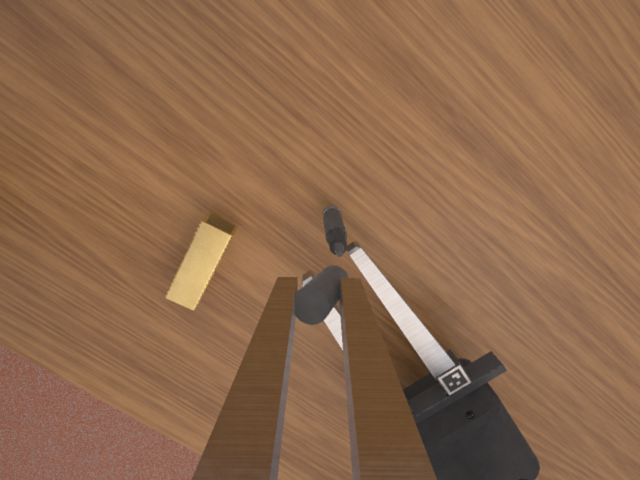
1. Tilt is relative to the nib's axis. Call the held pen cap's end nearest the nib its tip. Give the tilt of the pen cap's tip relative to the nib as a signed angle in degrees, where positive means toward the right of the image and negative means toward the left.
+14°
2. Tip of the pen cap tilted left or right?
Right
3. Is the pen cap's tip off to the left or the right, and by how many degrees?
The right, 14°
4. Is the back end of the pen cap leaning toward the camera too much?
Yes
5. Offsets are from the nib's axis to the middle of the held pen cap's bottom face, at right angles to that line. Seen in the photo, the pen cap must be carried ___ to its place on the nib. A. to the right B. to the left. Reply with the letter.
A
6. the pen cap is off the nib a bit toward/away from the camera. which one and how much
away, 2.2 mm
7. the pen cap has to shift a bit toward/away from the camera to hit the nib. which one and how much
toward, 2.2 mm
